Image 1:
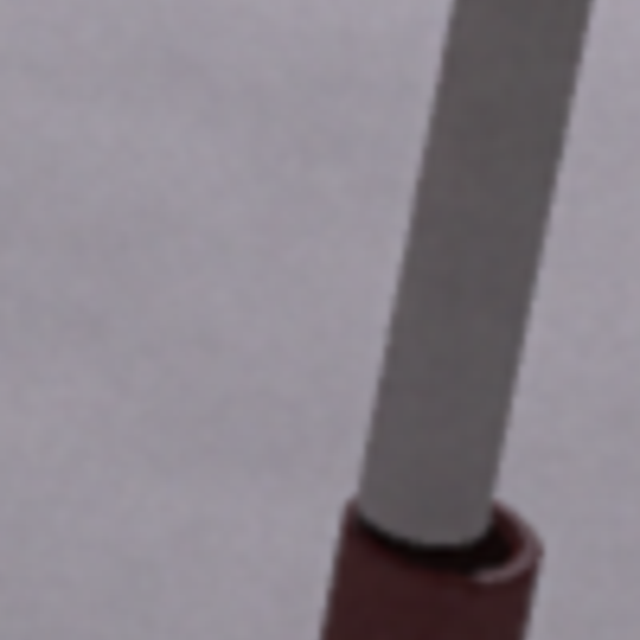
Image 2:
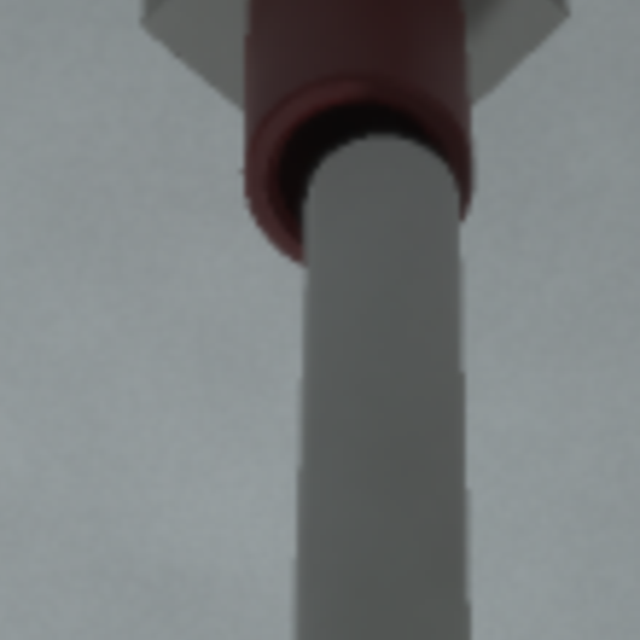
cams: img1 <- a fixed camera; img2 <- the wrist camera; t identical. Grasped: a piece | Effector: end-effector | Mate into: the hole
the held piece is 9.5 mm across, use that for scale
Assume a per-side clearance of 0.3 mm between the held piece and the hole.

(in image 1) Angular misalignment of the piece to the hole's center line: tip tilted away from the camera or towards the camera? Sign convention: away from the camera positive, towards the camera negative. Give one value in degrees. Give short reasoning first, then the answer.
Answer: Tip at [422, 509]
30 mm back along its center line: [498, 124]
If it were straight, that would be at [493, 127]
The difference has a component of 4.2 px away from the camera
At about 6.42 px/mm, that's 4.2 / 6.42 = 0.7 mm
Its tail end leans asin(0.7 / 30) = 1° that way, so its tip points towards the camera
Final answer: -1

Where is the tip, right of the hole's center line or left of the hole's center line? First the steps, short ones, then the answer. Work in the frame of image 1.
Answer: Tip at [422, 509], hole at [443, 530]
Gap along the axis ≈ 1.3 mm
Pushed straight in, it lands at [419, 525]
Its miss has a component of 24.5 px left
Scale that way ≈ 14.28 px/mm
Offset = 24.5 / 14.28 = 1.7 mm
Final answer: left
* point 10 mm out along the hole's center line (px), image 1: [466, 404]
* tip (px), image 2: [383, 205]
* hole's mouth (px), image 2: [359, 181]
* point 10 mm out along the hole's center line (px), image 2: [361, 267]
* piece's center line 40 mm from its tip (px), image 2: [382, 602]
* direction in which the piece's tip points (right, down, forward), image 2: [-0.02, -0.71, 0.70]
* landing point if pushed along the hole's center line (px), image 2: [382, 194]

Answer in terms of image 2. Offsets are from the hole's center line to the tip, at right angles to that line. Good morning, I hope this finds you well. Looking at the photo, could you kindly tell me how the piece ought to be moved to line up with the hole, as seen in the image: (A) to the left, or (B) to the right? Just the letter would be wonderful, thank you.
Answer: A

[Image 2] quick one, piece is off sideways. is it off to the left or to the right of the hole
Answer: to the right
